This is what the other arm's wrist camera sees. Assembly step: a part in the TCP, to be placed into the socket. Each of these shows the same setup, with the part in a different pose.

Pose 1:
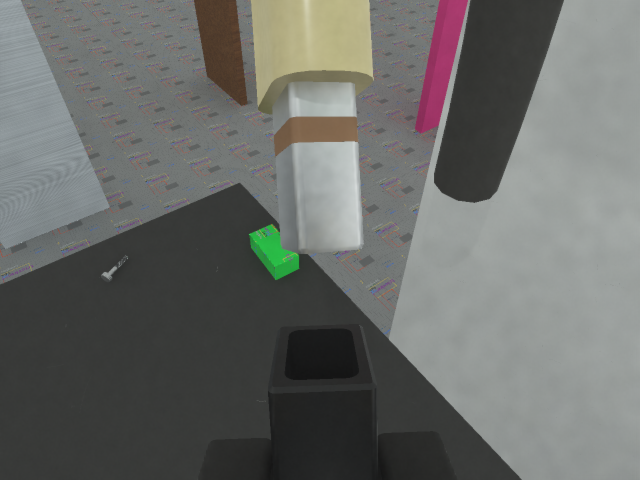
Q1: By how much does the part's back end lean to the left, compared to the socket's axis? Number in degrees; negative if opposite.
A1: 1
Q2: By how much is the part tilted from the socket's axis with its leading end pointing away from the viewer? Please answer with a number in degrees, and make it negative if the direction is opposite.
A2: -11
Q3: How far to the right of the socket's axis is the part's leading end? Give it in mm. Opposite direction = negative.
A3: 0.2
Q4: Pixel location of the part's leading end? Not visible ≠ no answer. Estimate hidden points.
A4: (319, 248)
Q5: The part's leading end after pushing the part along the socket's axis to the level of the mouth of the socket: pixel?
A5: (323, 350)

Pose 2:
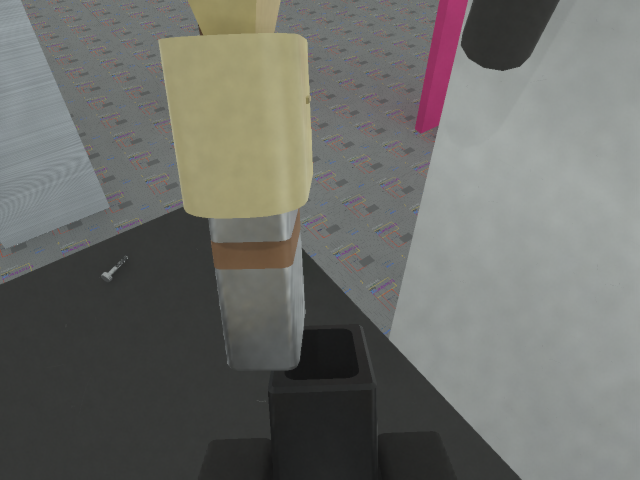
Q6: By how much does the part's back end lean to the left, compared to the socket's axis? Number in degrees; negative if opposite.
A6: 1
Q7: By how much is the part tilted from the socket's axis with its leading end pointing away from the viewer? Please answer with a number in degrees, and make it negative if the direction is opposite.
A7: 7
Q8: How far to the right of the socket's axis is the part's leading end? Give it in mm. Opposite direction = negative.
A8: -5.0
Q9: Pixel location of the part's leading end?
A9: (270, 339)
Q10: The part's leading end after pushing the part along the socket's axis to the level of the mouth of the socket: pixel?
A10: (272, 371)

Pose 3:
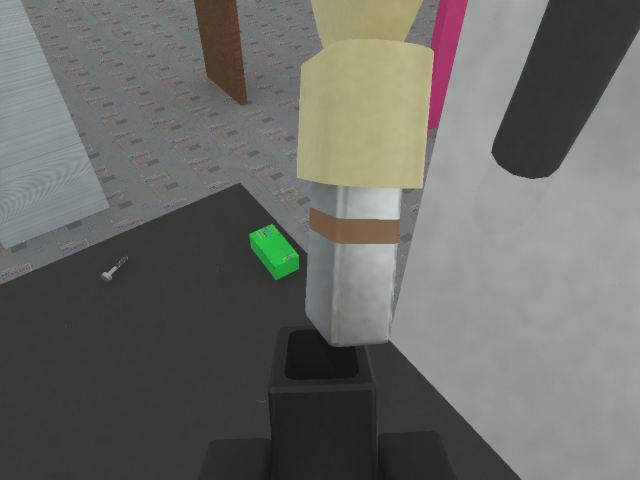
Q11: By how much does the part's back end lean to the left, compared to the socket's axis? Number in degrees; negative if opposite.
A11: -5
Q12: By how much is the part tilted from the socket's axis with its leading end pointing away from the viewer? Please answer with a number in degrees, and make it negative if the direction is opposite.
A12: -4
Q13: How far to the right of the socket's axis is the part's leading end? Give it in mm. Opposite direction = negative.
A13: 2.5
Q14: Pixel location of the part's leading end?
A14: (344, 327)
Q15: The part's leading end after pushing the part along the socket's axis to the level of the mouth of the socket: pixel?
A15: (345, 350)

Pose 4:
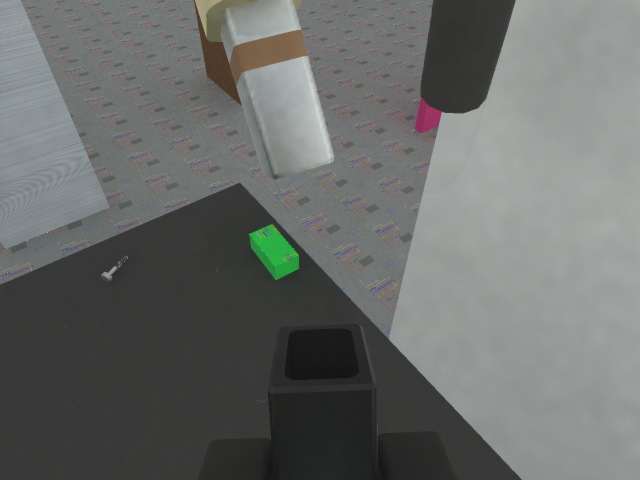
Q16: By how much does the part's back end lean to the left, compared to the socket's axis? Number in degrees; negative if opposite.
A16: 13
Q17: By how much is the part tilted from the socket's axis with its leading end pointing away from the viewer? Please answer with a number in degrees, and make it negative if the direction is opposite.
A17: 0
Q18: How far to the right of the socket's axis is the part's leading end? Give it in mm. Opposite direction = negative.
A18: -1.7
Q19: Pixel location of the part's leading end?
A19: (296, 168)
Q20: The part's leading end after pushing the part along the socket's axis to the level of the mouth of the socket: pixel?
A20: (304, 336)

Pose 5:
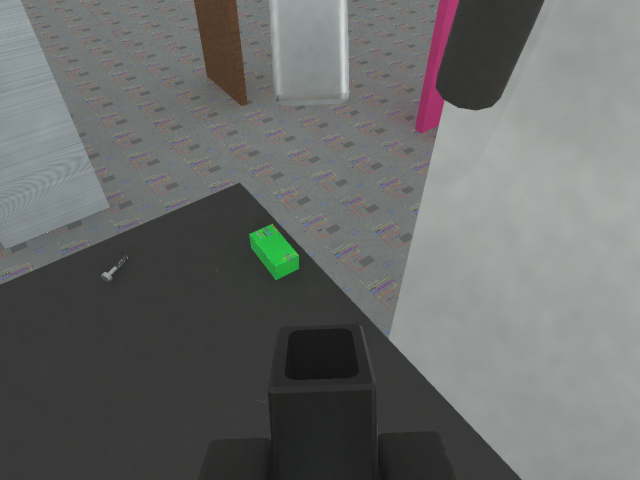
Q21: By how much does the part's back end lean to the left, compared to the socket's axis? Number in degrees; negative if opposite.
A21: 0
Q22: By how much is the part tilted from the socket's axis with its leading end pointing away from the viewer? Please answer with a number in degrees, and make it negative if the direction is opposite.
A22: 0
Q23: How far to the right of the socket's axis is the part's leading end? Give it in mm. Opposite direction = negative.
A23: 0.0
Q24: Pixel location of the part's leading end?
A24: (311, 102)
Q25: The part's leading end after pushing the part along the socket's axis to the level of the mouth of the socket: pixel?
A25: (321, 351)

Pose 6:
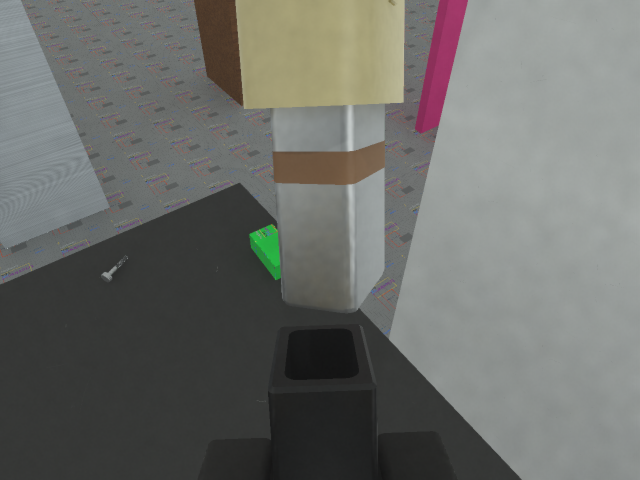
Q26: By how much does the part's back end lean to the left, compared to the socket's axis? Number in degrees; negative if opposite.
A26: 0
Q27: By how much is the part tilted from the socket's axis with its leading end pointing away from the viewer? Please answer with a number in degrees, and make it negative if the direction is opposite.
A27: 2
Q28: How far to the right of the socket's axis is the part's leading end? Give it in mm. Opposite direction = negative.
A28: 1.7
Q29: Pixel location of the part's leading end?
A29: (337, 287)
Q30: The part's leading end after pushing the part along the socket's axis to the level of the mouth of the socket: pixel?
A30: (339, 386)

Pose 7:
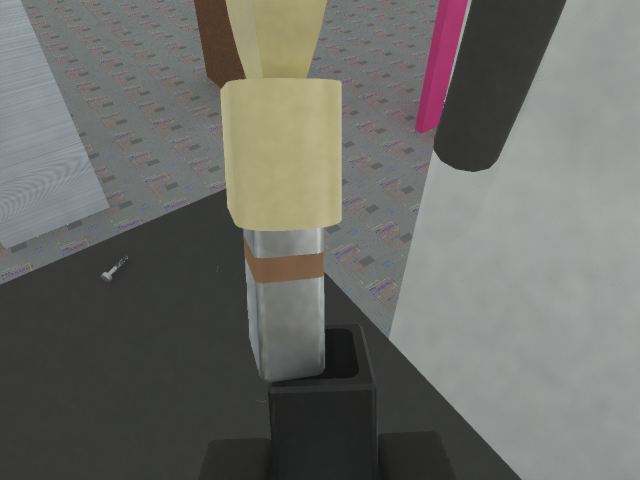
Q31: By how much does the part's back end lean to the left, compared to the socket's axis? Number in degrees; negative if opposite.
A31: -1
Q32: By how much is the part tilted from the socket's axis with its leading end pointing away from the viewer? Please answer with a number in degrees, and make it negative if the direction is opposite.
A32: 0
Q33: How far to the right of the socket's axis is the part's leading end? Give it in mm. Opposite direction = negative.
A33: -3.8
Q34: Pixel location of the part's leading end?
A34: (284, 355)
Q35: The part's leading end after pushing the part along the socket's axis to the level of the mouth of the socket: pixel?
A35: (284, 357)
